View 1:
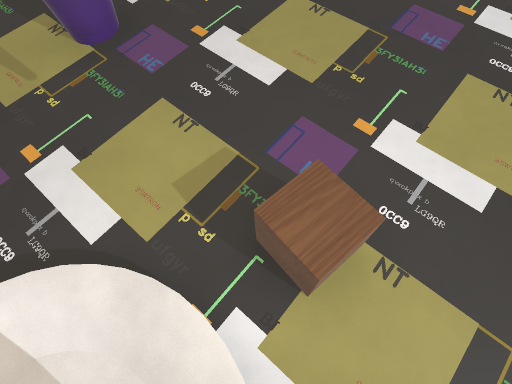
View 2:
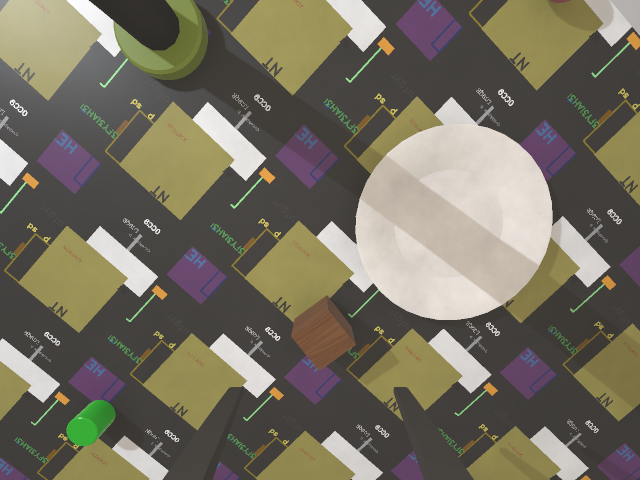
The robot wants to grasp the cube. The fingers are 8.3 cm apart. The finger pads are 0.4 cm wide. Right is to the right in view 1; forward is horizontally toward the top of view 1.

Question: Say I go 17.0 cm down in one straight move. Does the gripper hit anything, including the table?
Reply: No.
